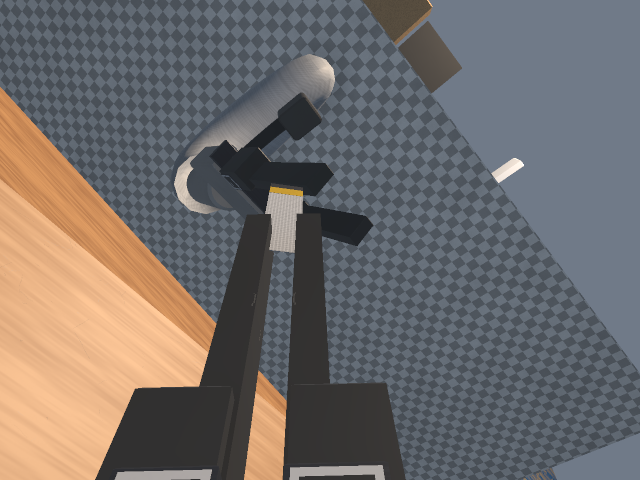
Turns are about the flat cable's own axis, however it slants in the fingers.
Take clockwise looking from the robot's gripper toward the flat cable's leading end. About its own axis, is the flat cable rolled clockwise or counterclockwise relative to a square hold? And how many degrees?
Clockwise, 9 degrees
